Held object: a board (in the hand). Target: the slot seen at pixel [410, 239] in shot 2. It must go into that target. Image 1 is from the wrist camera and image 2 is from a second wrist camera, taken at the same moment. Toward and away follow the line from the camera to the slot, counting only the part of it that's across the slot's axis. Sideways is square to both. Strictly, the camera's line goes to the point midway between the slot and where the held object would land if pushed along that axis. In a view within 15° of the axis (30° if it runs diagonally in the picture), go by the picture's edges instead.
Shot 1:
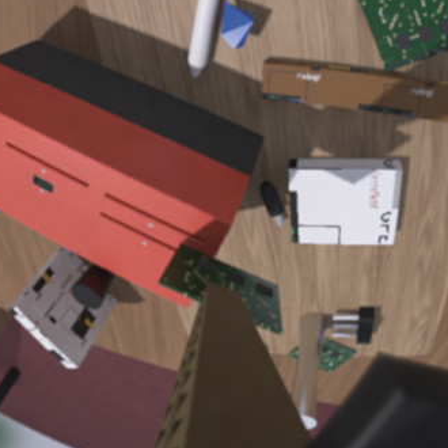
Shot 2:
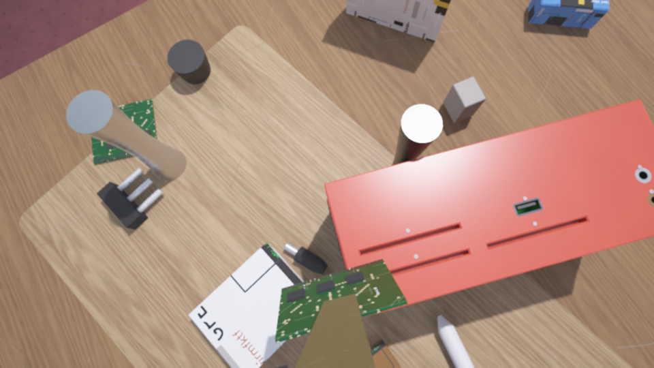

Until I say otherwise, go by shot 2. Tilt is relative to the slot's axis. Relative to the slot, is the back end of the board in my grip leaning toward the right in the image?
Yes
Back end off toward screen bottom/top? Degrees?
Toward screen bottom, 23°
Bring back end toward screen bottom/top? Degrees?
Toward screen top, 23°
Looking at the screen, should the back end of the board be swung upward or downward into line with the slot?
upward
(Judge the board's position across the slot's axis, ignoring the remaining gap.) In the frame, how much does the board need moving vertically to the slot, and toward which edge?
17 mm, toward the top edge
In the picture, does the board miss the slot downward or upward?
It misses downward in the picture.
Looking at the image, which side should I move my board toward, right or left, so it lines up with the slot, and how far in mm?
Right, 39 mm
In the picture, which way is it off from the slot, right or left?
left
